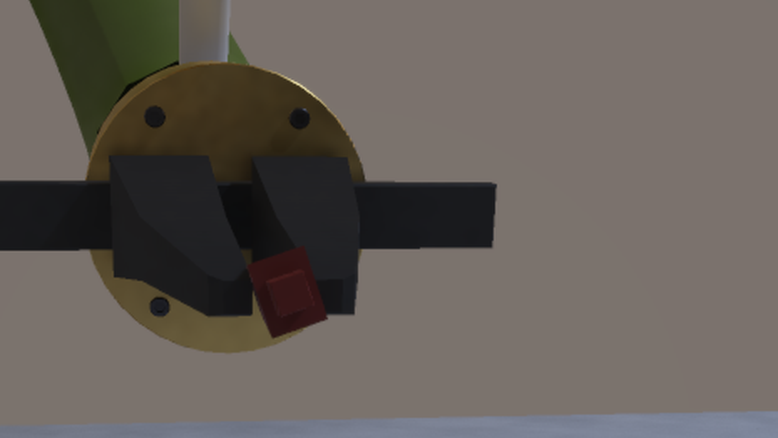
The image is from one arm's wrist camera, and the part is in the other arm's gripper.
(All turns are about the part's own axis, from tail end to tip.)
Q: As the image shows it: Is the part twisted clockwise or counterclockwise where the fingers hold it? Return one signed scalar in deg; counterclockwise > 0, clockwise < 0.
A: 18
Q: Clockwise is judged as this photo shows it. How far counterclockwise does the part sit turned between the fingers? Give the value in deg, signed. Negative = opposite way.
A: 18
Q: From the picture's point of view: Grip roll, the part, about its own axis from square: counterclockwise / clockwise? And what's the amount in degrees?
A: counterclockwise, 18 deg
